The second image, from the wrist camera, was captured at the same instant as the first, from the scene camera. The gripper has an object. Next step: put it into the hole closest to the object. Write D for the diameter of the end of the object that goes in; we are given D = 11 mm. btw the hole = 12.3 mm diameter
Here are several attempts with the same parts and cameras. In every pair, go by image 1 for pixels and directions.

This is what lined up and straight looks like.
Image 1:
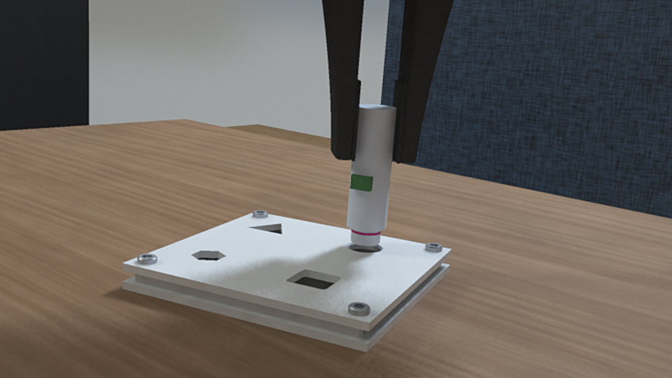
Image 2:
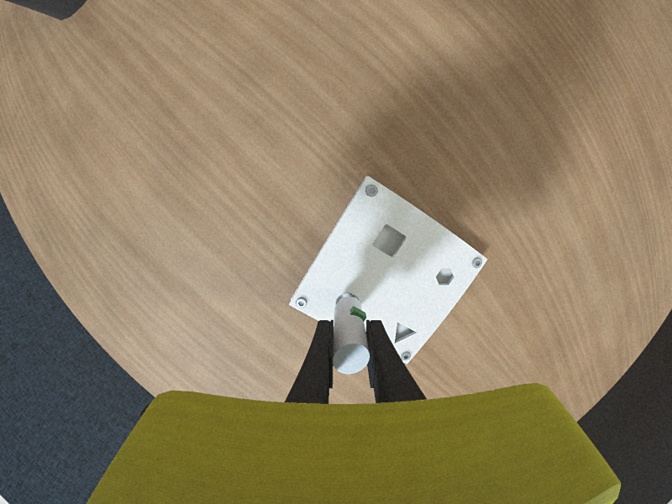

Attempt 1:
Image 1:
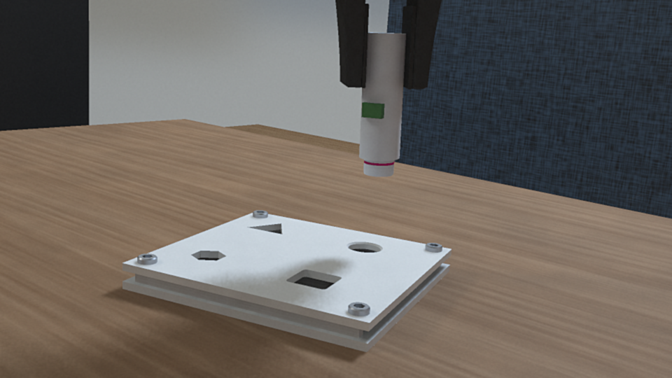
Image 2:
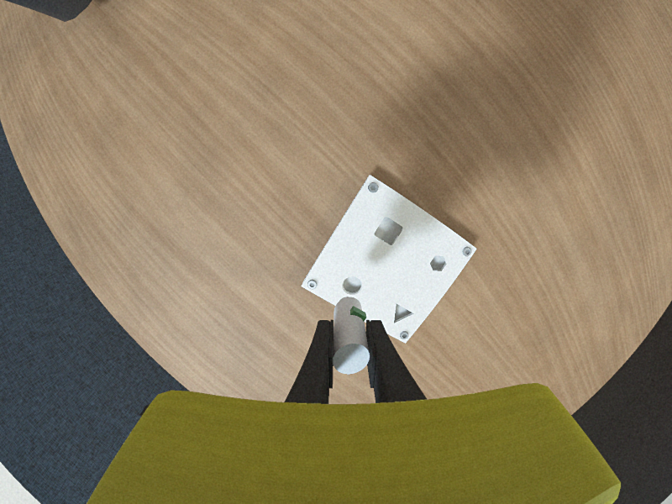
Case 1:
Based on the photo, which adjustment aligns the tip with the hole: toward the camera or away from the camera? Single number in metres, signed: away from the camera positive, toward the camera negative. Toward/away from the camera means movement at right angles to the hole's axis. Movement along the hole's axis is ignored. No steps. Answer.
-0.001
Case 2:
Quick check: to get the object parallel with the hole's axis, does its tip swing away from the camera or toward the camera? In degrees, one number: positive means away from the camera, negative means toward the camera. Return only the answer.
0
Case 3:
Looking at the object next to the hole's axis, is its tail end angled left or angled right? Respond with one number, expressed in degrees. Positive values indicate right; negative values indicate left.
-2
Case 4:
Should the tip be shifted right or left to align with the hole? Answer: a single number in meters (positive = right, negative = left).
-0.003
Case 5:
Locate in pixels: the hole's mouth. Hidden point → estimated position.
[364, 247]

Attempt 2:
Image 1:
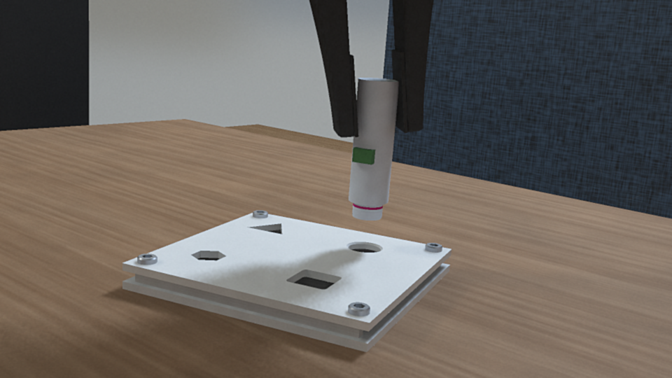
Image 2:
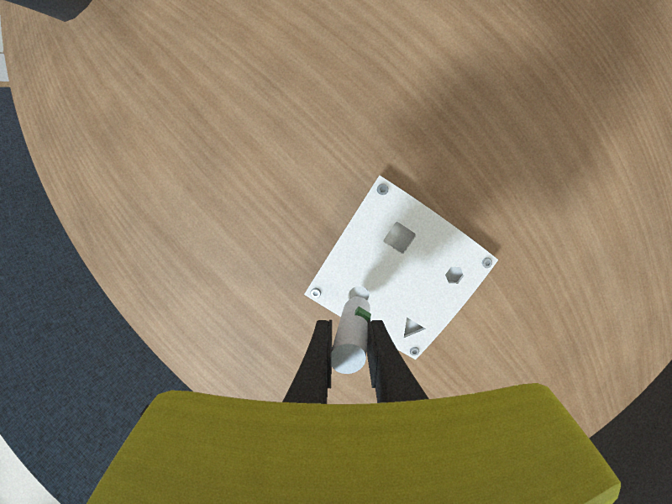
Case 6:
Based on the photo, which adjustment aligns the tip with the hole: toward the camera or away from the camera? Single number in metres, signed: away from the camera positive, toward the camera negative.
0.000
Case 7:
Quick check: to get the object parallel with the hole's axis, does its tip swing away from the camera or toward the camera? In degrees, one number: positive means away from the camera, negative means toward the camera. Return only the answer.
0
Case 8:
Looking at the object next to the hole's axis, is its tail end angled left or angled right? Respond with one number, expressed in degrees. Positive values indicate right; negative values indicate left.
0
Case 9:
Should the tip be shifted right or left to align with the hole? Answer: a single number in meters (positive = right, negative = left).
0.000
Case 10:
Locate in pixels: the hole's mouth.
[364, 247]
